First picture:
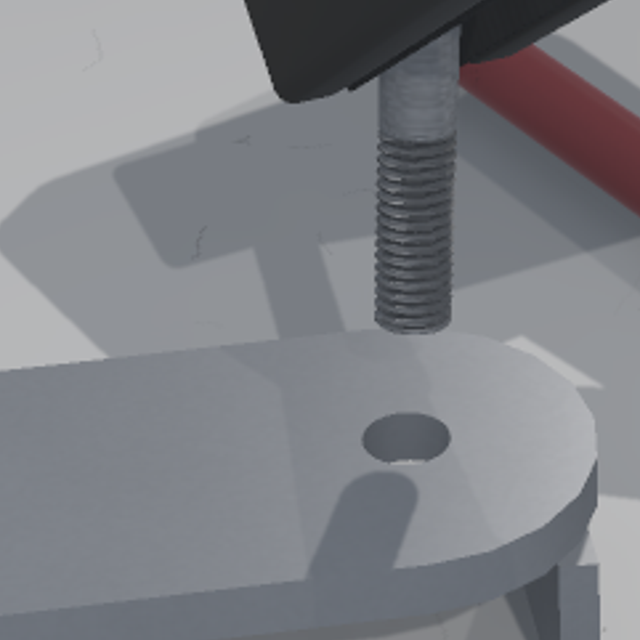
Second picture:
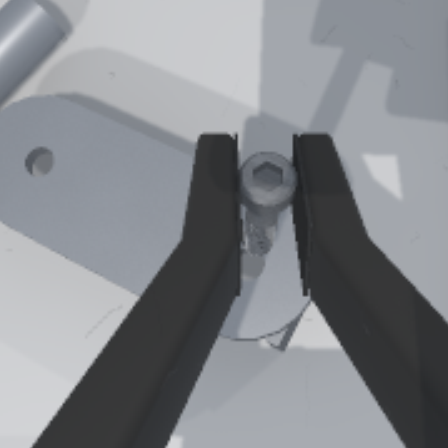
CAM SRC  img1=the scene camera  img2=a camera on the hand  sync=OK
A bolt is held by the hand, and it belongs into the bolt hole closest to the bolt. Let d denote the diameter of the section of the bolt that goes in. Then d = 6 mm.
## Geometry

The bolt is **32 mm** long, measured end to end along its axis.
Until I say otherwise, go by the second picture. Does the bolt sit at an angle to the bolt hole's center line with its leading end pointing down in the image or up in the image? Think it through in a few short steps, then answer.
Leading end at (257, 242)
30 mm back along its center line: (267, 180)
If it were straight, that would be at (237, 202)
The difference has a component of 21.2 px up in the image
At about 6.05 px/mm, that's 21.2 / 6.05 = 3.5 mm
Its upper end leans asin(3.5 / 30) = 7° that way, so its leading end points down in the image
Final answer: down
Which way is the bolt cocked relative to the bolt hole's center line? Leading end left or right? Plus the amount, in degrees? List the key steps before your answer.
Leading end at (257, 242)
30 mm back along its center line: (267, 180)
If it were straight, that would be at (237, 202)
The difference has a component of 29.8 px right
At about 6.28 px/mm, that's 29.8 / 6.28 = 4.7 mm
Its upper end leans asin(4.7 / 30) = 9° that way, so its leading end points left
Final answer: left, 9°
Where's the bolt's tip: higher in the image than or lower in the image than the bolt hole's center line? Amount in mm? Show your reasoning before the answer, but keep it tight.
Leading end at (257, 242), bolt hole at (248, 263)
Gap along the axis ≈ 8.2 mm
Pushed straight in, it lands at (262, 250)
Its miss has a component of 12.5 px up in the image
Scale that way ≈ 4.88 px/mm
Offset = 12.5 / 4.88 = 2.6 mm
Final answer: higher, 2.6 mm
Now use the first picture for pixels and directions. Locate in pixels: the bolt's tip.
(412, 320)
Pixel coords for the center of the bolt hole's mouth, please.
(406, 438)
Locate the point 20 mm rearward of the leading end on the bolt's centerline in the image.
(419, 68)
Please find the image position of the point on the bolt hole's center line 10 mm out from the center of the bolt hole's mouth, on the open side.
(401, 328)
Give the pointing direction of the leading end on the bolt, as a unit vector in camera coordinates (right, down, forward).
[-0.01, 0.93, 0.37]
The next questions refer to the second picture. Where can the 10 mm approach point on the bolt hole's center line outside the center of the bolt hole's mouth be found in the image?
(241, 254)
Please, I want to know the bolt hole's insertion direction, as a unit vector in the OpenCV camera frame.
[0.16, 0.33, 0.93]
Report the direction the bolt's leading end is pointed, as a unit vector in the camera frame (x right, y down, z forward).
[0.00, 0.44, 0.90]
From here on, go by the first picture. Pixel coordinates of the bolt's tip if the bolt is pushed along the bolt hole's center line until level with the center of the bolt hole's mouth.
(416, 409)
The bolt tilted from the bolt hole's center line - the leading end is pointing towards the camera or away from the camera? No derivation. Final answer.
towards
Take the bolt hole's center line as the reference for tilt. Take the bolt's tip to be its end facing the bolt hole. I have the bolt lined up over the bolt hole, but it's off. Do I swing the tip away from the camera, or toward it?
Away from the camera.
